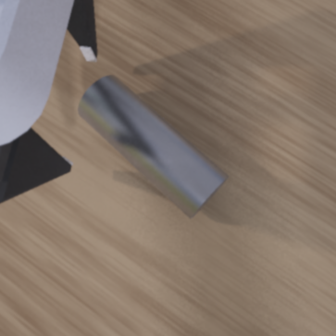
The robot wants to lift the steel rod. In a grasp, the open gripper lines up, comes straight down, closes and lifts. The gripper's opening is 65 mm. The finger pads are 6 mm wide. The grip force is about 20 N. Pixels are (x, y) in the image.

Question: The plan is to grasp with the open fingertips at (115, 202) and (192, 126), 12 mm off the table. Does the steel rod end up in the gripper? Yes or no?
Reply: Yes
